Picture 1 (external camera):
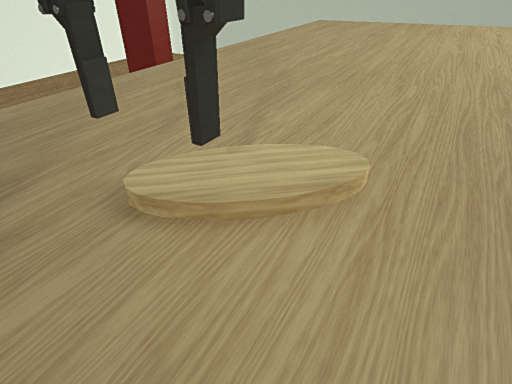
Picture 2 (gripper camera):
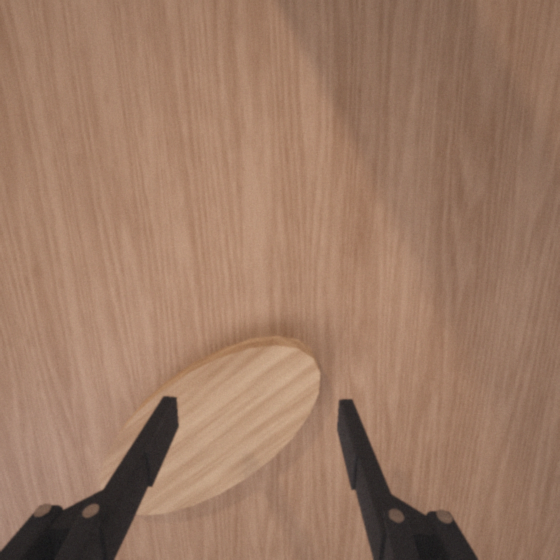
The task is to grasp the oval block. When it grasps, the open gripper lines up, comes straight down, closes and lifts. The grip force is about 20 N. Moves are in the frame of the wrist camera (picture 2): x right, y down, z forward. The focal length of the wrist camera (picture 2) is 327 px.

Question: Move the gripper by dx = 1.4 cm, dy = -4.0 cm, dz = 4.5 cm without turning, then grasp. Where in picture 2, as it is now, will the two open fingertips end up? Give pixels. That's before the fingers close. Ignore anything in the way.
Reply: [222, 322] and [347, 324]

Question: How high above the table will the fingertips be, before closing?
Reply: 0.6 cm

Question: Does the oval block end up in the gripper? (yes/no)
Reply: no

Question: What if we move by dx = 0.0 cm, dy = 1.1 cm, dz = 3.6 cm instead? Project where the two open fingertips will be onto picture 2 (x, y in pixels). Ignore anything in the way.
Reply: [196, 405] and [327, 407]

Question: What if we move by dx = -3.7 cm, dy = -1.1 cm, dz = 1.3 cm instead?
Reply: [118, 382] and [266, 384]
